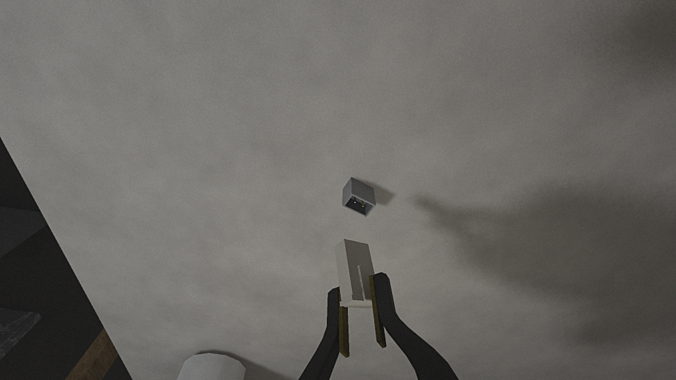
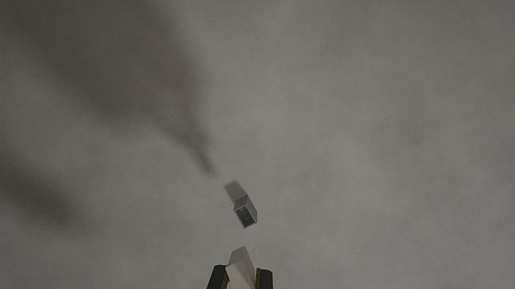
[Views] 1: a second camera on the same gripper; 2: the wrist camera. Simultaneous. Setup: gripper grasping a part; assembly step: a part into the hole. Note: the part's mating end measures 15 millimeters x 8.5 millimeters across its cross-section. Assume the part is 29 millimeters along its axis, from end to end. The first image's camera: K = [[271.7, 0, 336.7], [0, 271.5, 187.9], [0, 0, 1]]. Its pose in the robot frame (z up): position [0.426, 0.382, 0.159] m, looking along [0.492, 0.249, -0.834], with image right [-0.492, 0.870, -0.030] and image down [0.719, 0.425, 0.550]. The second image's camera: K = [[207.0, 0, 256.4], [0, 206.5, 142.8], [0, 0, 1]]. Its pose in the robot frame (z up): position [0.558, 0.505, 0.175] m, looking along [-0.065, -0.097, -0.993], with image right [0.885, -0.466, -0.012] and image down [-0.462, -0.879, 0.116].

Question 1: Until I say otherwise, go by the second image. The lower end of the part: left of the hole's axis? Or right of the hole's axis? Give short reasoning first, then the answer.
Tip at (243, 260), hole at (245, 216)
Gap along the axis ≈ 40.4 mm
Pushed straight in, it lands at (247, 226)
Its miss has a component of 3.4 px right
Scale that way ≈ 1.26 px/mm
Offset = 3.4 / 1.26 = 2.7 mm
Answer: right

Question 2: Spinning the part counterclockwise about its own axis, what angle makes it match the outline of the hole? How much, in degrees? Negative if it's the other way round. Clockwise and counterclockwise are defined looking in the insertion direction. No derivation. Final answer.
3

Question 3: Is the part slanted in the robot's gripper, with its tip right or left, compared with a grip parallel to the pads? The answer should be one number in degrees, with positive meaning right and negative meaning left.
-2

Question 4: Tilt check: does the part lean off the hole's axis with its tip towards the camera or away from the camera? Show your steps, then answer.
Tip at (243, 260)
20 mm back along its center line: (241, 273)
If it were straight, that would be at (240, 287)
The difference has a component of 12.1 px towards the camera
At about 1.81 px/mm, that's 12.1 / 1.81 = 6.7 mm
Its rear end leans asin(6.7 / 20) = 20° that way, so its tip points away from the camera
Answer: away

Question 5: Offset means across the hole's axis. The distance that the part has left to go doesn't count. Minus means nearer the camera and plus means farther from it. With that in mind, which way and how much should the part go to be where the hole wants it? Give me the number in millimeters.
-7.6 mm

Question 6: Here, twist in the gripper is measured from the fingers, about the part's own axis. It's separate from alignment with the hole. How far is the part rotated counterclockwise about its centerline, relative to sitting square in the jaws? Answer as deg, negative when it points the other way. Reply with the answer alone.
30
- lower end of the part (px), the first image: (351, 244)
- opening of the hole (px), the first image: (359, 205)
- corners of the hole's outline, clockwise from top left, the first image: (352, 195), (373, 205), (365, 215), (344, 205)
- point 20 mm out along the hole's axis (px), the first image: (360, 226)
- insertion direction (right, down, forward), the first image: [0.03, -0.55, 0.83]
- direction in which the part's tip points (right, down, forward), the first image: [-0.12, -0.77, 0.62]
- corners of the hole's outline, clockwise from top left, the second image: (235, 210), (245, 205), (254, 222), (244, 227)
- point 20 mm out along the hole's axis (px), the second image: (243, 230)
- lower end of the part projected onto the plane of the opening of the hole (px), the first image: (350, 198)

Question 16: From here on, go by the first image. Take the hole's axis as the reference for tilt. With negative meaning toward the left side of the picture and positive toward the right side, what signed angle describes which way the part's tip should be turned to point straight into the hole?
+7°

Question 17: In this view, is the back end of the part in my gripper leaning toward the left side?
No
